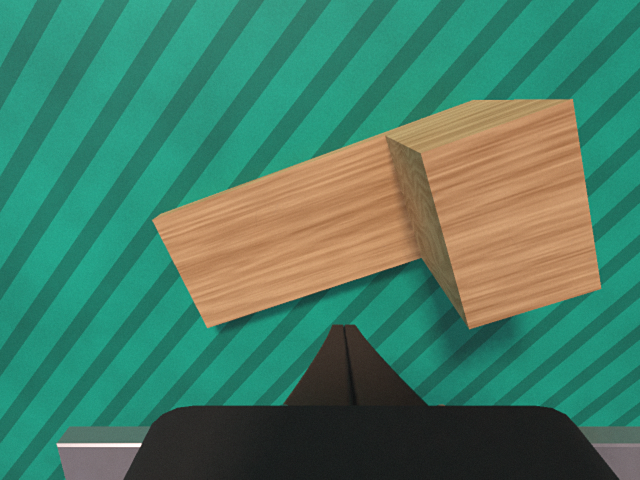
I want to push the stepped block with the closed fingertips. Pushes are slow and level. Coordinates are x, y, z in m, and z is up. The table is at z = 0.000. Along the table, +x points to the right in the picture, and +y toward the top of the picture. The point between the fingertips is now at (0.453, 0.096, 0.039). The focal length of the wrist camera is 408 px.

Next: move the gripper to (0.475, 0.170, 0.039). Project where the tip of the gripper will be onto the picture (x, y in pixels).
(418, 126)

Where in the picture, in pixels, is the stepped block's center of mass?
(413, 209)

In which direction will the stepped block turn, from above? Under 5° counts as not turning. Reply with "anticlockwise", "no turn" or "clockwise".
clockwise
